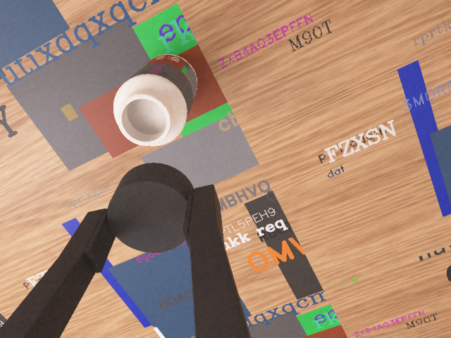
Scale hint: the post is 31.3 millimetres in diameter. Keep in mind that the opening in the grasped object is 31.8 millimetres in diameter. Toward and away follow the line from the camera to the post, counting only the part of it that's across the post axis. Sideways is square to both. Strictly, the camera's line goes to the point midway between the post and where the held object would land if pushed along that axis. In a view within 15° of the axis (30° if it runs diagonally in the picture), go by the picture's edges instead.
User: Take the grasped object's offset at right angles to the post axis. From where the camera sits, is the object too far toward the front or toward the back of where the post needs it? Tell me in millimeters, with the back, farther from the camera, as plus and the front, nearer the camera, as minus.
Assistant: +4.7 mm

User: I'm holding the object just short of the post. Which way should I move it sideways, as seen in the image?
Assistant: Left.

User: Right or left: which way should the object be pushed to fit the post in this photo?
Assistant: It should be pushed to the left.

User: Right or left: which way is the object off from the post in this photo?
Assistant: It's off to the right.
